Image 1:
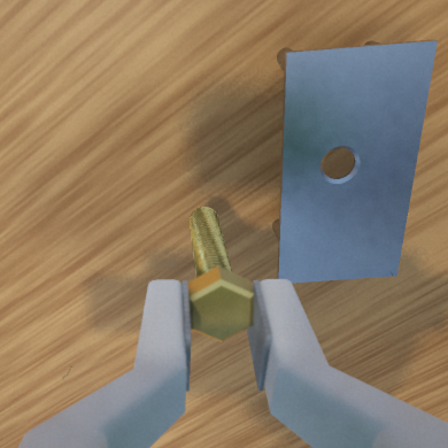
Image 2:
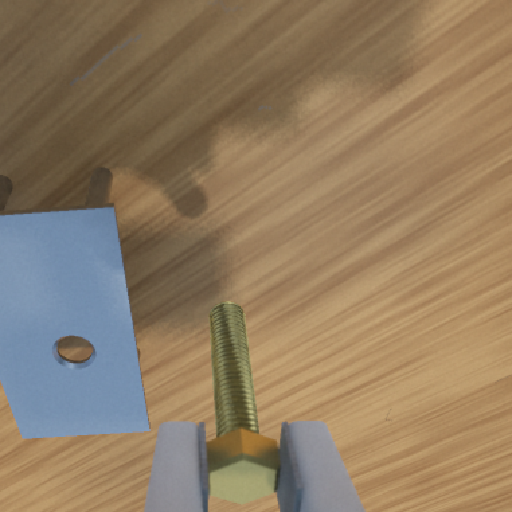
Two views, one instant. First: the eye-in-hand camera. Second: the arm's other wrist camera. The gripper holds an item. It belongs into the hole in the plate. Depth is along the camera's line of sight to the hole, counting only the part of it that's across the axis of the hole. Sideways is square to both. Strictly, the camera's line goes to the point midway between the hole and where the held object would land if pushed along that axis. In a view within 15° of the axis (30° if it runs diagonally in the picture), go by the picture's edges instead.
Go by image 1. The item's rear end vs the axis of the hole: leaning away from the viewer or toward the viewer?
toward
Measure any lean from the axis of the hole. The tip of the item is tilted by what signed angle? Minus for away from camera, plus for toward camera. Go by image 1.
-2°
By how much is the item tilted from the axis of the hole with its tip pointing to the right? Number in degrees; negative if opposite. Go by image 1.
-1
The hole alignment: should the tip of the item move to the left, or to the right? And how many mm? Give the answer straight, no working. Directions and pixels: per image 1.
right, 37.8 mm
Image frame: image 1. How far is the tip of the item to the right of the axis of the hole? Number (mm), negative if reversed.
-37.8
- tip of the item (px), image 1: (203, 219)
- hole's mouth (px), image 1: (340, 165)
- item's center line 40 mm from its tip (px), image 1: (218, 299)
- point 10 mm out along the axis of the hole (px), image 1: (352, 179)
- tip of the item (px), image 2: (226, 314)
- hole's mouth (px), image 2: (74, 352)
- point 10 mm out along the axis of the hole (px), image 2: (69, 380)
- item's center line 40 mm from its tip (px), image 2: (240, 458)
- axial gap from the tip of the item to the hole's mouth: 3.9 mm
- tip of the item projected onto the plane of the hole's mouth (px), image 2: (225, 304)
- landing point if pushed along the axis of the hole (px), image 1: (202, 213)
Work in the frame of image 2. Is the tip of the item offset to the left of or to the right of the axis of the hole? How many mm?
right, 34.4 mm
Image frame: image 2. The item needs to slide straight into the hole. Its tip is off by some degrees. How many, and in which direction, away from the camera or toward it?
2 degrees, toward the camera.
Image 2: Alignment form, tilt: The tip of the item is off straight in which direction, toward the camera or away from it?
The tip is off straight by 2° toward the camera.
